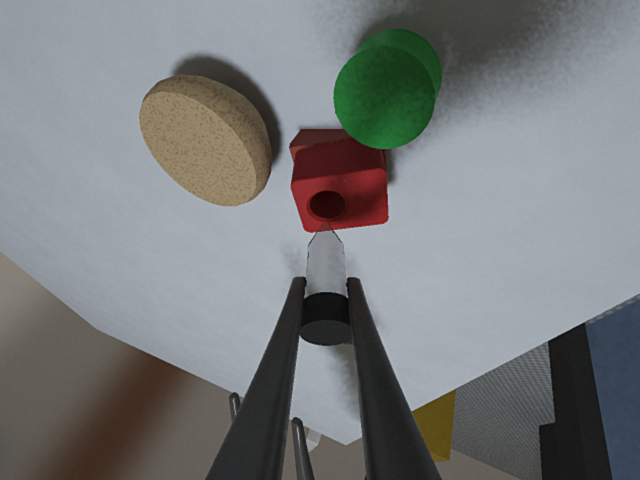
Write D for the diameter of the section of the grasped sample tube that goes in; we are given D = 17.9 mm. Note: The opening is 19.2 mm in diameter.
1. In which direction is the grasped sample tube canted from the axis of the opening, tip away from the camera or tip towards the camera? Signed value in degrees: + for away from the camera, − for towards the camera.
-0.2
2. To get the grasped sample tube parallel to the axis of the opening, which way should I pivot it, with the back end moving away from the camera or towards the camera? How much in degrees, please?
Towards, 0.2°
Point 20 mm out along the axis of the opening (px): (327, 233)
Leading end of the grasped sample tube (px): (325, 225)
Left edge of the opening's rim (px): (309, 206)
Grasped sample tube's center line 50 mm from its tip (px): (326, 308)
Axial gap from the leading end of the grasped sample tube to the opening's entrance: 8.1 mm
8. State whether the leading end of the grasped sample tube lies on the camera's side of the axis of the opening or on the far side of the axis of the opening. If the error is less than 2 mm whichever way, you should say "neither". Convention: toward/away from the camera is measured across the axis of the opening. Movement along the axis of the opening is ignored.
Far side
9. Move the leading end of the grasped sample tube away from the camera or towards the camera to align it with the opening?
Towards
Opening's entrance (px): (327, 206)
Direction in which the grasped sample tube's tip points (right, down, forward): [0.01, -0.72, 0.69]
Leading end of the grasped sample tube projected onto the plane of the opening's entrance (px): (325, 215)
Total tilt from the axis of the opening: 1.1°
